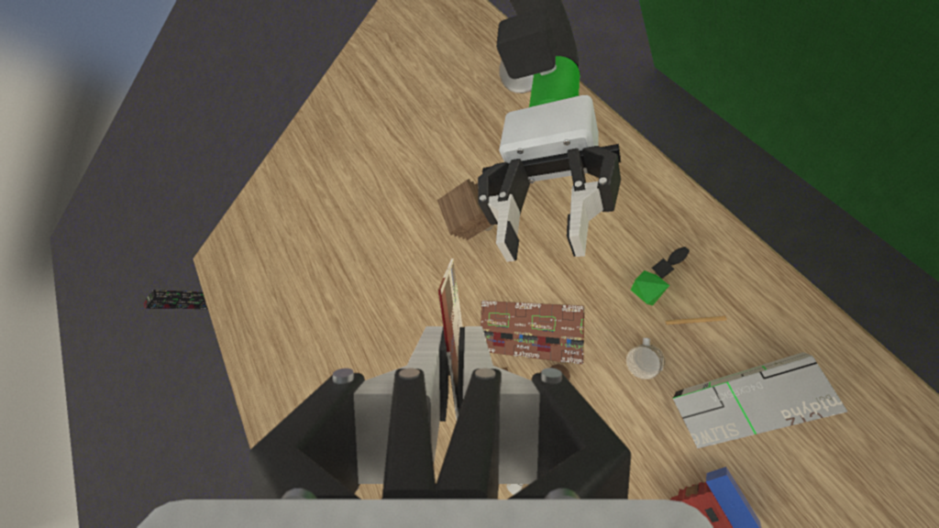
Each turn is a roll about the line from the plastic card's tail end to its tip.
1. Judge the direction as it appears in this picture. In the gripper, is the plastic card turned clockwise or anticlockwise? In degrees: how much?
8° anticlockwise

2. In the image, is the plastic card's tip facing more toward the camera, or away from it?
Away
